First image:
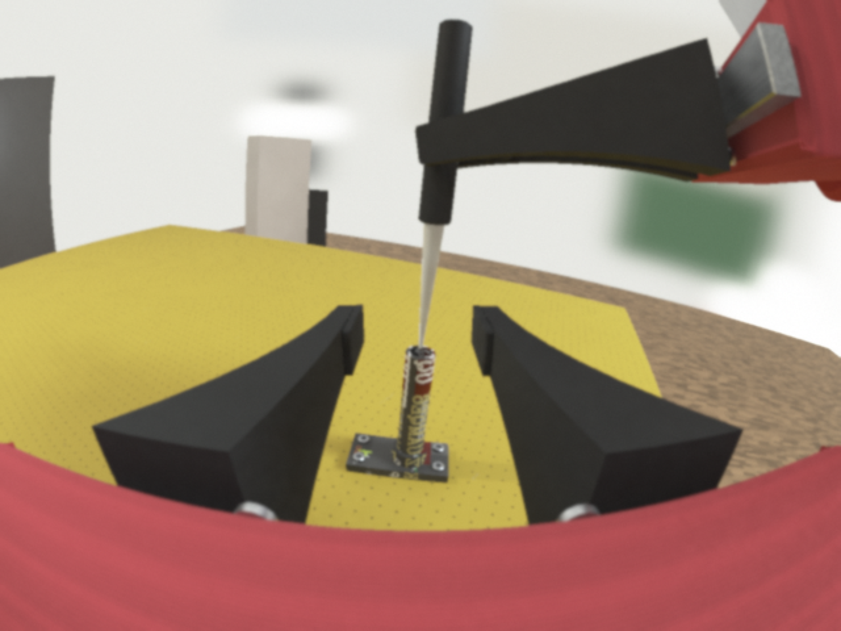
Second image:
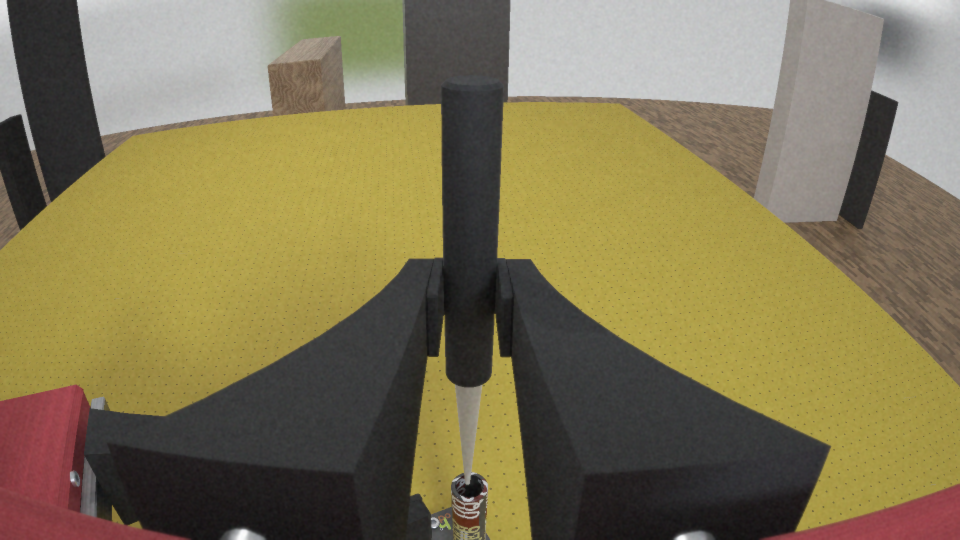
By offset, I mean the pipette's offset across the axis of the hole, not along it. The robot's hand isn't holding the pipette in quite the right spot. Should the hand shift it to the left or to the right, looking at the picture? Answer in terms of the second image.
It should shift it to the right.
